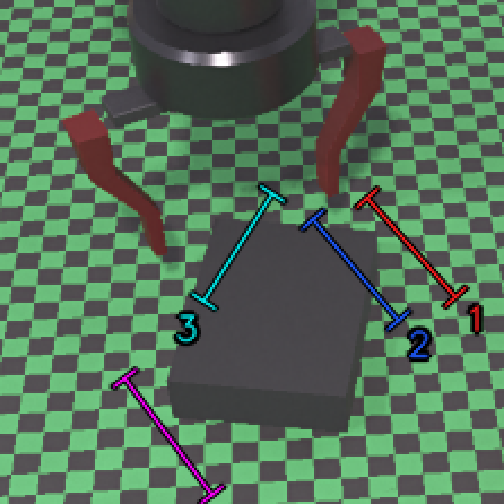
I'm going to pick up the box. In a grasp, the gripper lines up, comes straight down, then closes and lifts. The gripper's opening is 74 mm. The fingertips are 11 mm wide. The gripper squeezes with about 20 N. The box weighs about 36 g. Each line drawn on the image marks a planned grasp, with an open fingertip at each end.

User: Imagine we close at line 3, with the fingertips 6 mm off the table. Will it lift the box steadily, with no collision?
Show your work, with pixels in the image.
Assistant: Open fingertips: (203, 301) and (272, 193)
Way in: a finger hits the box at (206, 285).
Answer: No
